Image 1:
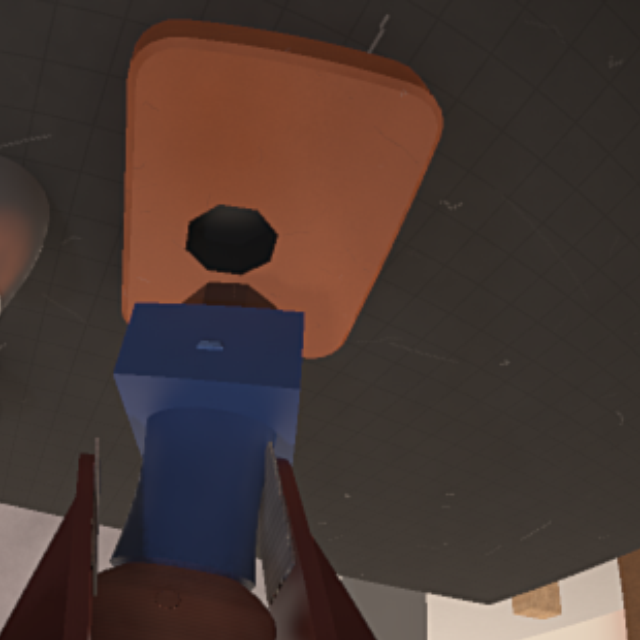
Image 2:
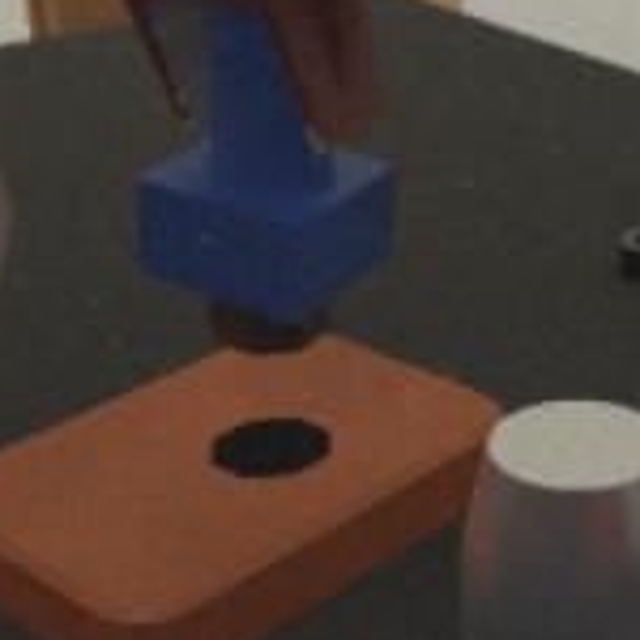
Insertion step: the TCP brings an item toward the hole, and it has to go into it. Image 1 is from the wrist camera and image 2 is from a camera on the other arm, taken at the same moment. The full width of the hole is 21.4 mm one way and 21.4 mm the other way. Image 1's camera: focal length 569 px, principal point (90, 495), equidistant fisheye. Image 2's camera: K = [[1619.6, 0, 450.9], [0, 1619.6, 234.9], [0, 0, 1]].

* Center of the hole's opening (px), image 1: (231, 241)
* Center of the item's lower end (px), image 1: (231, 315)
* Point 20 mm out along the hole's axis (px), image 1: (232, 299)
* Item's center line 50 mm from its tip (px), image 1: (191, 527)
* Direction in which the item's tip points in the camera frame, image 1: [0.26, -0.89, 0.39]
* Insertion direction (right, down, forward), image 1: [0.14, -0.90, 0.41]
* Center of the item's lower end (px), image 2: (268, 326)
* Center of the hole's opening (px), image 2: (271, 446)
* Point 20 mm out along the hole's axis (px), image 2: (262, 347)
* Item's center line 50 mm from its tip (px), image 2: (270, 58)
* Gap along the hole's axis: 23.3 mm
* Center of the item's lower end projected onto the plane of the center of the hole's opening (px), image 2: (278, 443)
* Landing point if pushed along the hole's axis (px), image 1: (230, 246)

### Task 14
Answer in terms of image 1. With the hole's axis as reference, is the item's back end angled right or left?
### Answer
Left

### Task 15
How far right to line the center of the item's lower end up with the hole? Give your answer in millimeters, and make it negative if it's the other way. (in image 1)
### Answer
0.3

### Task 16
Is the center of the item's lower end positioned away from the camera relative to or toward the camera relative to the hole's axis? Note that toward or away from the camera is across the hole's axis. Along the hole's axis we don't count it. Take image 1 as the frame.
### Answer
Away
